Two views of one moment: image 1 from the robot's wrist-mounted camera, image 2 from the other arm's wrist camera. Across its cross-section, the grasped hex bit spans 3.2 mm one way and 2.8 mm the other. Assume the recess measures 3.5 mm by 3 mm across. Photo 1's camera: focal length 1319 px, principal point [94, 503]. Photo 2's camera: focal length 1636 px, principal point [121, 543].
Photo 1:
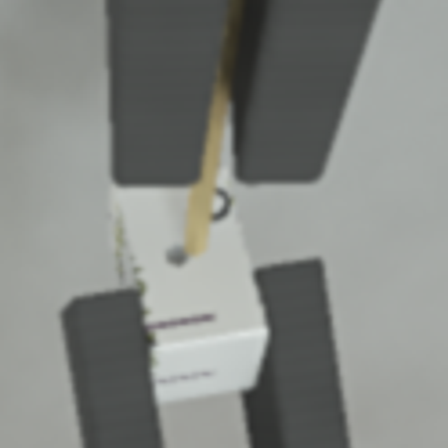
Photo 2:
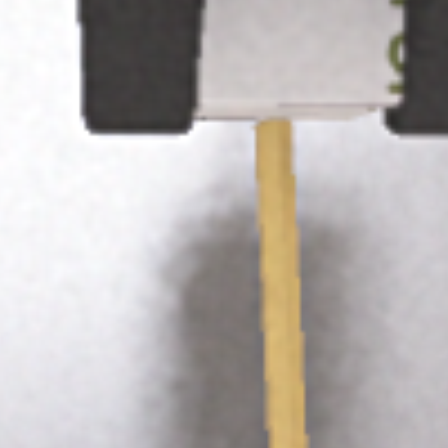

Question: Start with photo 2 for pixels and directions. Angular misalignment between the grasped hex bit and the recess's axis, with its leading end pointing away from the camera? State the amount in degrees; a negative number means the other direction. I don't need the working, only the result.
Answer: 7
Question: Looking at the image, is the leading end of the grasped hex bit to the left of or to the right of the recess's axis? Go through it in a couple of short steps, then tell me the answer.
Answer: Leading end at [272, 121], recess at [302, 113]
Gap along the axis ≈ 0.7 mm
Pushed straight in, it lands at [273, 113]
Its miss has a component of 29.3 px to the left
Scale that way ≈ 12.39 px/mm
Offset = 29.3 / 12.39 = 2.4 mm
Answer: left
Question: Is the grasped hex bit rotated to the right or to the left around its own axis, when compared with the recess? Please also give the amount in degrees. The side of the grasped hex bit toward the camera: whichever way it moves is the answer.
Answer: Hard to tell from this view: probably between 24° left and 13° right. A closer look or another angle would help.
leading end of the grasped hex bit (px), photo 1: [195, 246]
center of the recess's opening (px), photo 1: [177, 255]
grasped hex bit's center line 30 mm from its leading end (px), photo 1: [210, 127]
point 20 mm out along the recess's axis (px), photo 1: [188, 161]
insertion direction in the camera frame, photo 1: [-0.01, 0.35, 0.94]
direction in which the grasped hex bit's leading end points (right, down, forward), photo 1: [0.02, 0.22, 0.97]
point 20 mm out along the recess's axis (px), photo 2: [297, 360]
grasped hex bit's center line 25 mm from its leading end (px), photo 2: [286, 429]
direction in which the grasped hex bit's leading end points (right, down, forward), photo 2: [-0.05, -1.00, -0.08]
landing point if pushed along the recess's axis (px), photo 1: [194, 249]
